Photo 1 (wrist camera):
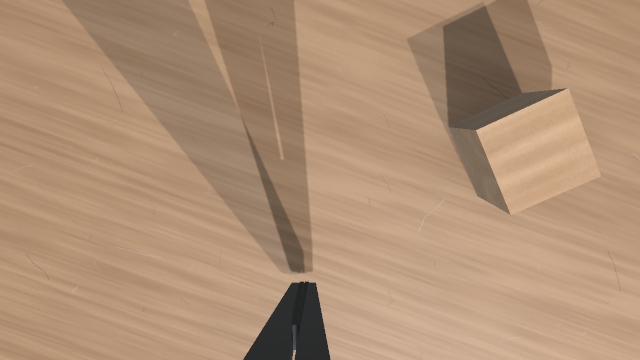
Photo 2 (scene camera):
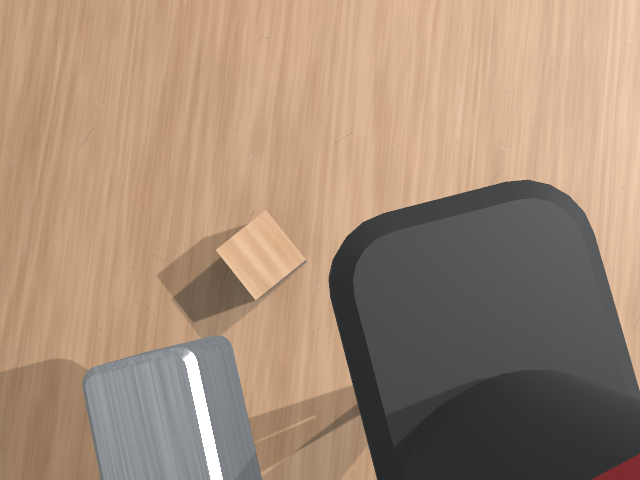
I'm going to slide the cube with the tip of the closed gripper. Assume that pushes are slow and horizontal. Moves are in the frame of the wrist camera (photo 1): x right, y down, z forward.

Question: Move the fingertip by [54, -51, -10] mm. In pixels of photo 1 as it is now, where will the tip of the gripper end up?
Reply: [474, 139]

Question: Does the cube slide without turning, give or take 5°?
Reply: No.

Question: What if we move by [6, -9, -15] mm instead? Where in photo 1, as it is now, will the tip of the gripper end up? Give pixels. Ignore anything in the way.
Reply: [323, 275]

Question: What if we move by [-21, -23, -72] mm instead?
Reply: [154, 275]

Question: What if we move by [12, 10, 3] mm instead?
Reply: [340, 316]
